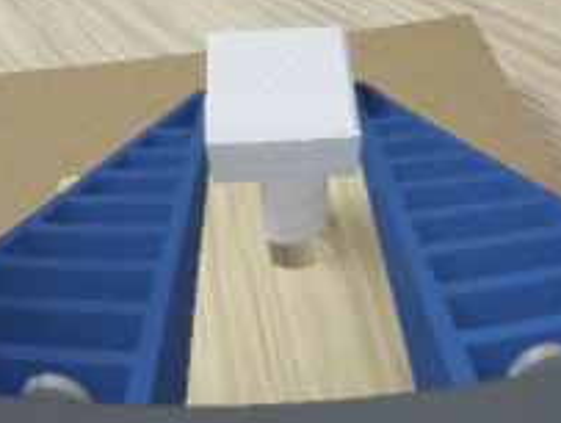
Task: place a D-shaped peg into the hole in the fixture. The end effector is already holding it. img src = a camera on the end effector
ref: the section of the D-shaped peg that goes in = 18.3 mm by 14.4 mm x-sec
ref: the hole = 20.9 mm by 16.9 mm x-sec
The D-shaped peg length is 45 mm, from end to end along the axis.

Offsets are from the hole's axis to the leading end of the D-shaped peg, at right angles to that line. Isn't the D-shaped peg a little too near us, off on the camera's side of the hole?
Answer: Yes
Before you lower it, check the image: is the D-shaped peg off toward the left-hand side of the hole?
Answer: Yes
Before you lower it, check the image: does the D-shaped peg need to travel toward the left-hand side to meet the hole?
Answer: No
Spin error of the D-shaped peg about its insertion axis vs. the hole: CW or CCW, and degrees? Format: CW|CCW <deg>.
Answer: CW 7.8
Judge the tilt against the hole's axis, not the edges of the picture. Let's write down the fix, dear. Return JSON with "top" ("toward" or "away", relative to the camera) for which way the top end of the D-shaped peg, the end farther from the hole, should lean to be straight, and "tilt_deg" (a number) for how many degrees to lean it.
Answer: {"top": "away", "tilt_deg": 3.1}
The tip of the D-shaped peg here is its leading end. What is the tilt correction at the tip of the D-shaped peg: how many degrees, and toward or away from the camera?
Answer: 3.1° toward the camera
